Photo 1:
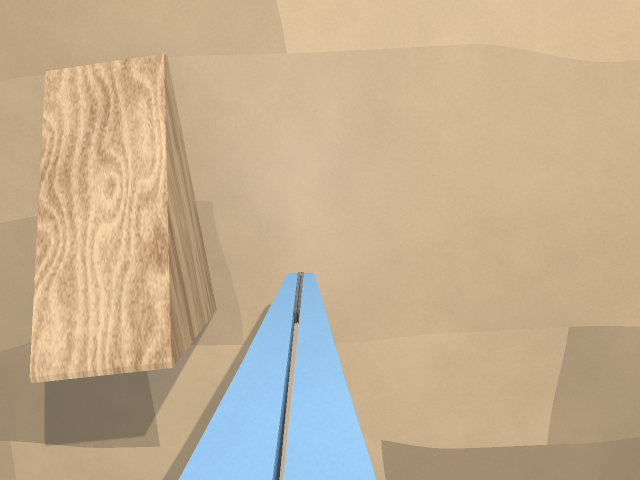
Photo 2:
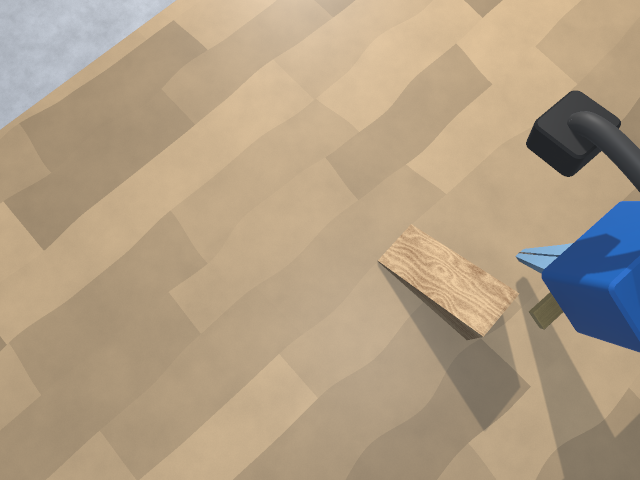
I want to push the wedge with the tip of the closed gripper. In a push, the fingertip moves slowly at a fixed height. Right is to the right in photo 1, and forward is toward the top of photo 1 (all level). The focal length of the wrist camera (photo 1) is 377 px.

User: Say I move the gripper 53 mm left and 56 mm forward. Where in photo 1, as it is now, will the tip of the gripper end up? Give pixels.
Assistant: (149, 122)

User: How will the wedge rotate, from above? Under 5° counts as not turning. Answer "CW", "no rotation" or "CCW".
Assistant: CCW

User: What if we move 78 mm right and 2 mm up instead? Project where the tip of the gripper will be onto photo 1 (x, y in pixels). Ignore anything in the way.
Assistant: (512, 280)
